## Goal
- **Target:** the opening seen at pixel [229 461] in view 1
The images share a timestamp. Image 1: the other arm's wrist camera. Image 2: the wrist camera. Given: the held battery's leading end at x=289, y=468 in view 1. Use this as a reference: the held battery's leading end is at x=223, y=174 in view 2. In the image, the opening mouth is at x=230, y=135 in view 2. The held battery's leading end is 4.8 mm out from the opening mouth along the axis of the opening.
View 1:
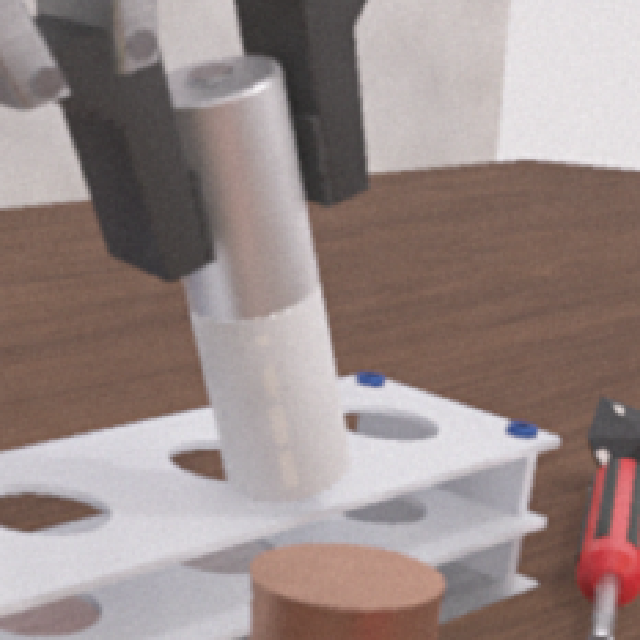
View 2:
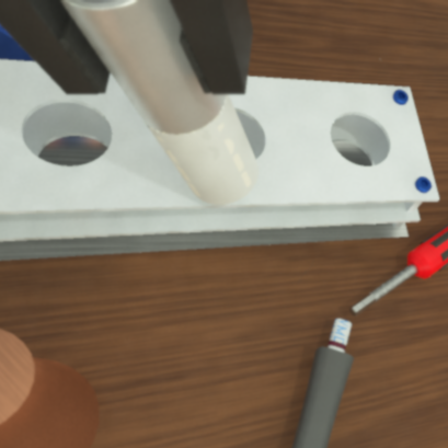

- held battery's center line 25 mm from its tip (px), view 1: x=263, y=340
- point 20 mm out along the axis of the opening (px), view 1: x=242, y=354
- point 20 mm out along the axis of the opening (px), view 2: x=237, y=95
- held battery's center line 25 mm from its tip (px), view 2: x=195, y=122
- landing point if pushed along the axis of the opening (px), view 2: x=222, y=182
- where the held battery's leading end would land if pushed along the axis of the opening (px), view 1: x=285, y=495
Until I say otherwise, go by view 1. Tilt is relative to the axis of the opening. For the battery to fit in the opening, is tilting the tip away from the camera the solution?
No
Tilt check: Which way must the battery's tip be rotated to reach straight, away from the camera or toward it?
The tip must be rotated 14° toward the camera.
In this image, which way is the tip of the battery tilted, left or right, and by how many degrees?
Right, 16 degrees
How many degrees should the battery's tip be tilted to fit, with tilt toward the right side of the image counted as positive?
-16°
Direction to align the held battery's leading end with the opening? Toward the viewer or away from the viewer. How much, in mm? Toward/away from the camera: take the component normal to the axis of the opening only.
14.0 mm away
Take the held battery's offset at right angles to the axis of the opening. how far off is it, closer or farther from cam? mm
closer, 14.0 mm
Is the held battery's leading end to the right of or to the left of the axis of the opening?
right
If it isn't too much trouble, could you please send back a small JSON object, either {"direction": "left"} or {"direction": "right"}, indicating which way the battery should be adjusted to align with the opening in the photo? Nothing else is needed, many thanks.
{"direction": "left"}
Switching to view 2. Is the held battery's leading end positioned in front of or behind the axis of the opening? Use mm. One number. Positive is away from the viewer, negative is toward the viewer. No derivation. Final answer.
-17.4
